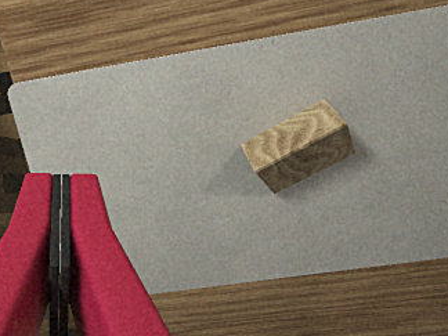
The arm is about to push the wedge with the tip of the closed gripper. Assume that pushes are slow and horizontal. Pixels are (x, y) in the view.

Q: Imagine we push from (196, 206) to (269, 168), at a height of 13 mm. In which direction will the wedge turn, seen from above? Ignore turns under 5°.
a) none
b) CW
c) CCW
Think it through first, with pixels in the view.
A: In the view, it goes mostly right.
The center of mass is at (298, 149).
The push's line passes through the center of mass.
Pushing right, through the center of mass, slides it with almost no turn.
Answer: a
